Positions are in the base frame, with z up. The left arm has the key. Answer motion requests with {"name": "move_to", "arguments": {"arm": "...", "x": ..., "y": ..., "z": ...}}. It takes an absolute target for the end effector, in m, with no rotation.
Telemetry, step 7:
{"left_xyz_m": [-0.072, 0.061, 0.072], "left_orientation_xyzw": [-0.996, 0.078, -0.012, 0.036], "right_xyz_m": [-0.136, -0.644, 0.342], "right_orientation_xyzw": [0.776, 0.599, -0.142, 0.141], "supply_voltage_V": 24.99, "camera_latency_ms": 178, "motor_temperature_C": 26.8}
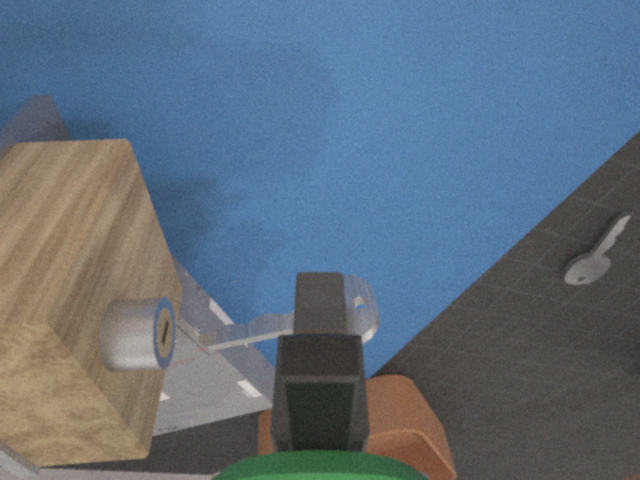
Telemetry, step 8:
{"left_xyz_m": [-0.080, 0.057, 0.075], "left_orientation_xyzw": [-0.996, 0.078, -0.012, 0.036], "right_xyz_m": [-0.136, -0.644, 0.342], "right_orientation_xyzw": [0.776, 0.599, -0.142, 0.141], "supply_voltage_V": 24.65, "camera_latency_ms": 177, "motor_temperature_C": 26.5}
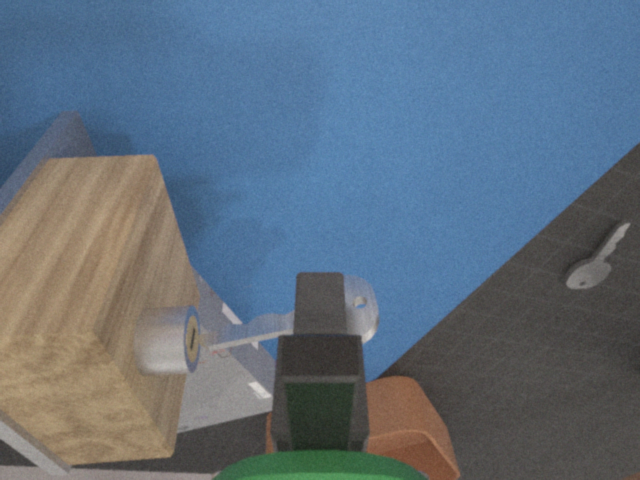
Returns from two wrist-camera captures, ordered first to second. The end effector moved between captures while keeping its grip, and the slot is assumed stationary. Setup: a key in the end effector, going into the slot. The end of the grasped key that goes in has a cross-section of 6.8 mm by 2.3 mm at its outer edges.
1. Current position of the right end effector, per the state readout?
[-0.136, -0.644, 0.342]

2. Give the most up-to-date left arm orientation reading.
[-0.996, 0.078, -0.012, 0.036]

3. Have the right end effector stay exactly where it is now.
{"name": "move_to", "arguments": {"arm": "right", "x": -0.136, "y": -0.644, "z": 0.342}}
